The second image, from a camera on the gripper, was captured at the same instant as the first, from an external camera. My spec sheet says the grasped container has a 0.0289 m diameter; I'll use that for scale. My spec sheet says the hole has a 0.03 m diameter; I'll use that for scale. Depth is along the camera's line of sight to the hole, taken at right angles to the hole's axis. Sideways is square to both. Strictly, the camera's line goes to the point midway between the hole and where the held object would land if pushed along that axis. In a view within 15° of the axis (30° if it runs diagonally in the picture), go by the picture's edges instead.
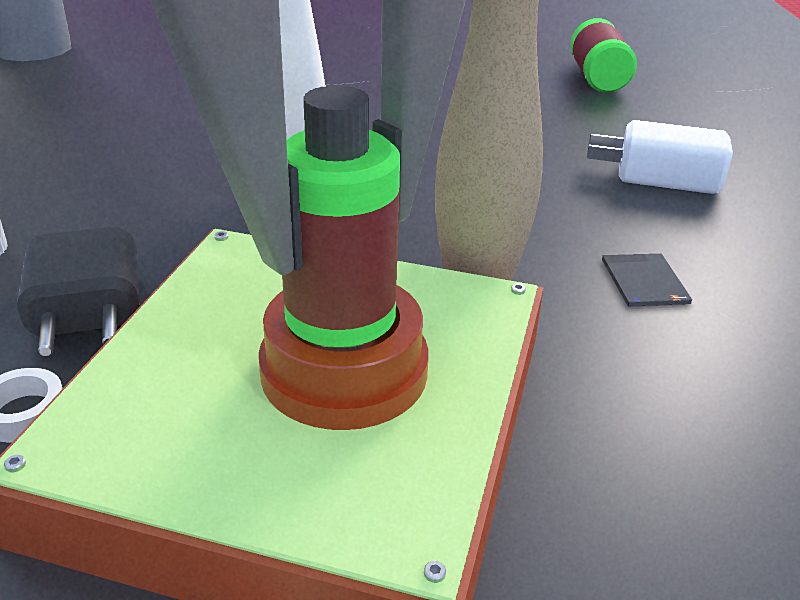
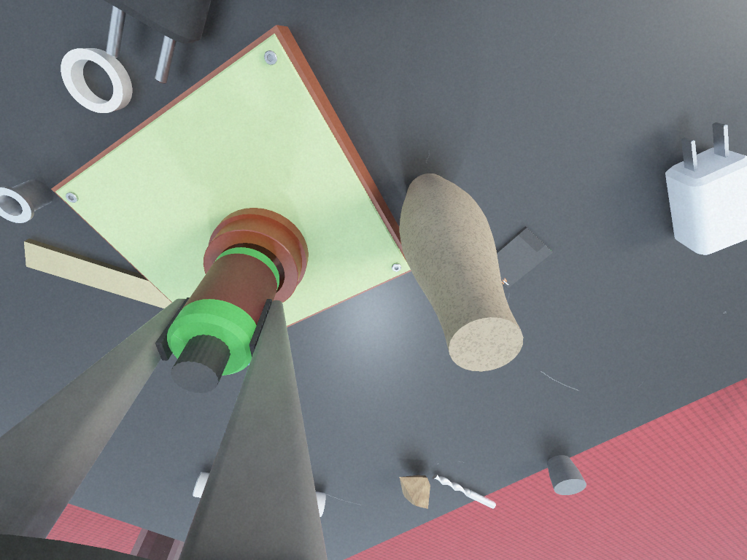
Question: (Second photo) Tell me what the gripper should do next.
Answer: Shift the grasped container 1.0 mm right and 1.2 mm toward the camera. Then guide it straight in.
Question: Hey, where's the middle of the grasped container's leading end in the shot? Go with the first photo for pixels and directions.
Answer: (340, 318)
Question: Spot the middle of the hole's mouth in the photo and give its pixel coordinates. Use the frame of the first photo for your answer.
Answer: (343, 315)
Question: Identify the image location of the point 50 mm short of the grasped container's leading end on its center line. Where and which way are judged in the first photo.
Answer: (337, 142)
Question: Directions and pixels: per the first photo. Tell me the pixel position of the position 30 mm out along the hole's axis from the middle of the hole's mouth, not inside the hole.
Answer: (341, 216)
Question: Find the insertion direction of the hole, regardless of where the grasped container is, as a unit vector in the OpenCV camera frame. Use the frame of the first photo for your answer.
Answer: [-0.02, 0.81, 0.58]
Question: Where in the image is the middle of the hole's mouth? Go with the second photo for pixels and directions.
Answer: (251, 272)
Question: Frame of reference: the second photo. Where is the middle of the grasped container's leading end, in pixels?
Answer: (248, 273)
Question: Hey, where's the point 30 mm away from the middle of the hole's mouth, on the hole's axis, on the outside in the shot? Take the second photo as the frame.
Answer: (230, 314)
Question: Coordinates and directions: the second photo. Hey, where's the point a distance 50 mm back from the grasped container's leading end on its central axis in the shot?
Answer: (207, 353)
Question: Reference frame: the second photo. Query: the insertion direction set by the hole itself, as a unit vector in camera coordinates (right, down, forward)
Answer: [0.00, -0.55, 0.84]
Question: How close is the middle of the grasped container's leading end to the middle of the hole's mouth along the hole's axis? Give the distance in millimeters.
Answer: 0.2 mm
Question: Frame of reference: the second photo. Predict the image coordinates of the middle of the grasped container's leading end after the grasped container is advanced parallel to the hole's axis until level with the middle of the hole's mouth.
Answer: (248, 273)
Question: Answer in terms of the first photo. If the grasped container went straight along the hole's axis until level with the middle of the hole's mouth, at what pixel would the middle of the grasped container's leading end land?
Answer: (340, 318)
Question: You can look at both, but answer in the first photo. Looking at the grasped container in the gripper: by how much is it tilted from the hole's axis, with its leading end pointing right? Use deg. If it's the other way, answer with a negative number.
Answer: 0
